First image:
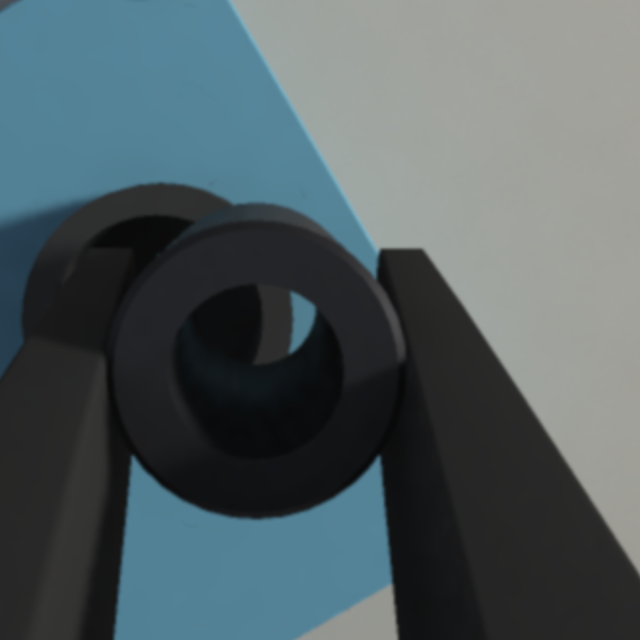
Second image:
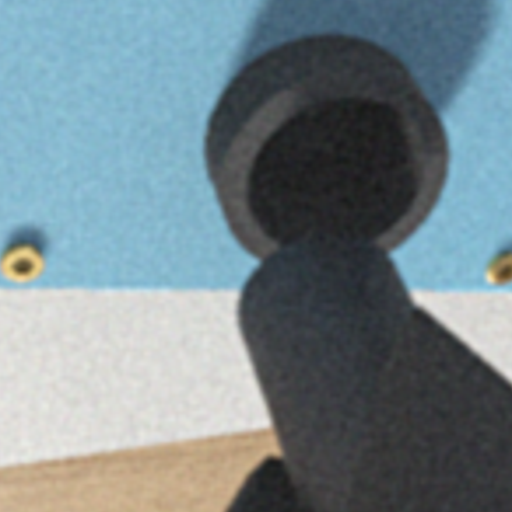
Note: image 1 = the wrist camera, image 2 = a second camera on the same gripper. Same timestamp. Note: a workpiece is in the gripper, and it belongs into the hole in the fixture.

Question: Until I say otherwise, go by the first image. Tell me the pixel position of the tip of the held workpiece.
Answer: (256, 305)
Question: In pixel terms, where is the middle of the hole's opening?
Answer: (157, 320)
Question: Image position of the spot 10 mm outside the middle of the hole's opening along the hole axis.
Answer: (151, 330)
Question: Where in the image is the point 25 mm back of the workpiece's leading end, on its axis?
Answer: (256, 331)
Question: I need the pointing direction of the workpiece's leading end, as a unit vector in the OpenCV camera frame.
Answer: [0.00, -0.06, 1.00]
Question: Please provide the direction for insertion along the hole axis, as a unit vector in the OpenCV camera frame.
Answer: [0.00, -0.06, 1.00]
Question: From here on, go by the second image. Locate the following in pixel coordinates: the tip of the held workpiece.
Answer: (319, 302)
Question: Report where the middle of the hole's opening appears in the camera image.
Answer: (337, 180)
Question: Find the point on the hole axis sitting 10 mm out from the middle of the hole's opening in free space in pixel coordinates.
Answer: (359, 224)
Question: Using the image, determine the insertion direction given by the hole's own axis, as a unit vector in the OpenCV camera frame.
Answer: [-0.30, -0.67, 0.68]
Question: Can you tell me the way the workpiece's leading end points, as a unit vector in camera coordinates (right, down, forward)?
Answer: [-0.30, -0.67, 0.68]
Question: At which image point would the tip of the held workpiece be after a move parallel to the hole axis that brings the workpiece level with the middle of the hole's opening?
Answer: (296, 249)
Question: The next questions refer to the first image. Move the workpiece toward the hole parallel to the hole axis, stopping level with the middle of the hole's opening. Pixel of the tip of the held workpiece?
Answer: (256, 295)
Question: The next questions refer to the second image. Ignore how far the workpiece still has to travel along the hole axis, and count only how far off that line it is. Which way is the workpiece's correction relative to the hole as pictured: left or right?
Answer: Right
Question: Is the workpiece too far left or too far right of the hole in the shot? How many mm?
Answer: Left, 8.8 mm
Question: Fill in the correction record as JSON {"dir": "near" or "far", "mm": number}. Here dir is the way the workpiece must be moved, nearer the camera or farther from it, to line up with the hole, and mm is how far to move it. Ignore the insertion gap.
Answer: {"dir": "near", "mm": 7.6}
